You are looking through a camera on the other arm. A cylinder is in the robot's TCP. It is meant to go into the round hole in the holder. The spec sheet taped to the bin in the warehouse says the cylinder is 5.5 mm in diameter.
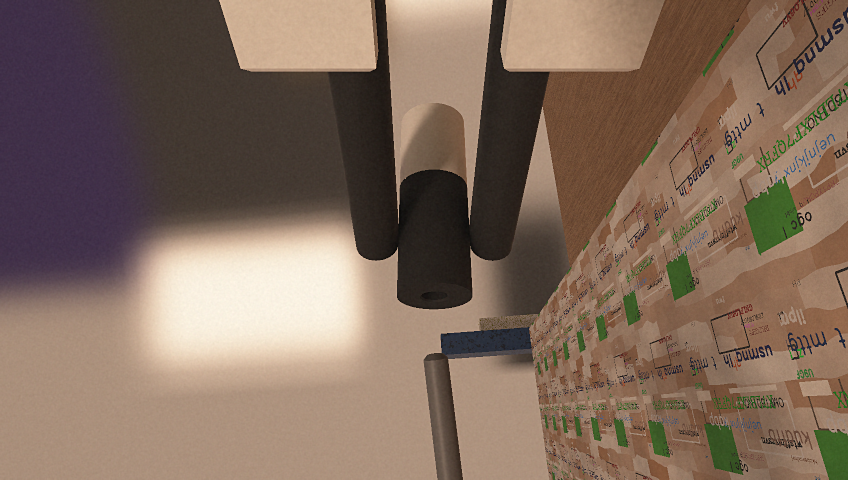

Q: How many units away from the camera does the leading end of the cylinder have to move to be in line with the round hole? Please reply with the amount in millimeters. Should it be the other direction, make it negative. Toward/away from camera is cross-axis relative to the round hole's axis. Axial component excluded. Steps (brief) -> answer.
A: Tip at (435, 354), round hole at (434, 296)
Gap along the axis ≈ 11.5 mm
Pushed straight in, it lands at (434, 304)
Its miss has a component of 7.6 px away from the camera
Scale that way ≈ 1.51 px/mm
Offset = 7.6 / 1.51 = 5.0 mm
=> -5.0

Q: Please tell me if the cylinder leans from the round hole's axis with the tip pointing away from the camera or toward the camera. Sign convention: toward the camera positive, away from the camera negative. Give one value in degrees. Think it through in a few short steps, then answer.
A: If it were straight, the cylinder would be seen about 76° from end-on
It's seen about 97° from end-on
Its rear end leans 97 - 76 = 21° away from the camera, so its tip points toward the camera
=> 21

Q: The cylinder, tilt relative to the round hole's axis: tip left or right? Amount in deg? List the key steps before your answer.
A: Tip at (435, 354)
20 mm back along its center line: (446, 447)
If it were straight, that would be at (436, 452)
The difference has a component of 10.5 px right
At about 4.77 px/mm, that's 10.5 / 4.77 = 2.2 mm
Its rear end leans asin(2.2 / 20) = 6° that way, so its tip points left
=> left, 6°
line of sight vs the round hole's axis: 70°
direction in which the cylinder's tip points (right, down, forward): [-0.12, -0.99, 0.11]
